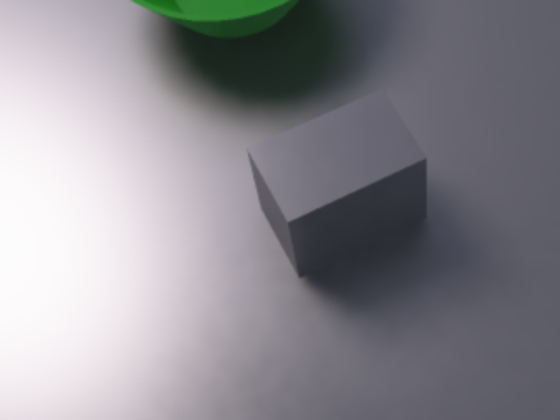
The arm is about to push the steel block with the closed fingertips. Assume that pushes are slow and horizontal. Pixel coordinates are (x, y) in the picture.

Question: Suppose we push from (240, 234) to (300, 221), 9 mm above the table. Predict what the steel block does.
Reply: It slides along with almost no turn.
